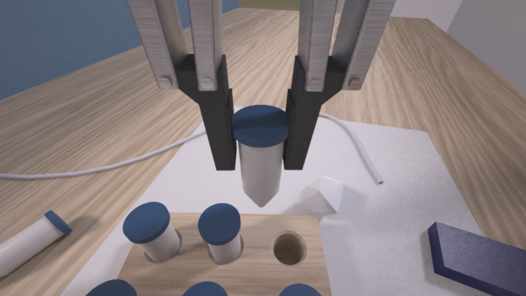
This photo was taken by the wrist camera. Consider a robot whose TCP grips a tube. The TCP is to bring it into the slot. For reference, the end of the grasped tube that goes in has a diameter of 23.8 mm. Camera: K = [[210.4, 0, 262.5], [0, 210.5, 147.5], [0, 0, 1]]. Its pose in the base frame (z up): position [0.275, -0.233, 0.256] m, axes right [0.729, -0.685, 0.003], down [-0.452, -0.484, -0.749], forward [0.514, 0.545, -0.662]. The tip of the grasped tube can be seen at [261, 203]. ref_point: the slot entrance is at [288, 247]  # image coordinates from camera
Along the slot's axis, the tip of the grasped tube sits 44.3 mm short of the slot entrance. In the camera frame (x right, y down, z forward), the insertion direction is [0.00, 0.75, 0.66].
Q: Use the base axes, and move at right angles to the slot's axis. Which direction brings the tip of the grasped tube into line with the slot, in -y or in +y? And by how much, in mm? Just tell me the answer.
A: -y, 23 mm
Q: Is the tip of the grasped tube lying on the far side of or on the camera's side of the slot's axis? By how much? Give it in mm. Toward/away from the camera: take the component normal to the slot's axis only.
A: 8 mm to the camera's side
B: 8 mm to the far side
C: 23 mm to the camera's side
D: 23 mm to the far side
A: B
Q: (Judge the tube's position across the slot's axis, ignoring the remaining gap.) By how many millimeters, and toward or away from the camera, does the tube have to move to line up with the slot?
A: 8 mm toward the camera.
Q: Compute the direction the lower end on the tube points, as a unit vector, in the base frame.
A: [0.00, 0.00, -1.00]
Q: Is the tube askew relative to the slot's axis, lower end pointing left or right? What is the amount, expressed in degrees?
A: 0 degrees
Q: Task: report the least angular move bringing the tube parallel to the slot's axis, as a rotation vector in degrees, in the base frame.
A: [0, 0, 0]
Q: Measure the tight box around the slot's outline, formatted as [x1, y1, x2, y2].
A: [273, 232, 304, 264]
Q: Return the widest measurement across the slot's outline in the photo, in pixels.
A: 33 px
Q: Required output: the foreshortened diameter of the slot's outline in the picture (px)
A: 30 px
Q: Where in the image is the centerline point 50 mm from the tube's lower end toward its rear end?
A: [261, 151]
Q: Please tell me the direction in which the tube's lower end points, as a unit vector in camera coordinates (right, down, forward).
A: [0.00, 0.75, 0.66]
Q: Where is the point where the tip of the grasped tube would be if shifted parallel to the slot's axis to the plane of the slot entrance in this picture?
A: [261, 234]
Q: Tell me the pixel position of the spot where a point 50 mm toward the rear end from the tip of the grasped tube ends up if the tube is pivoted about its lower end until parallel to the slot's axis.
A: [261, 151]
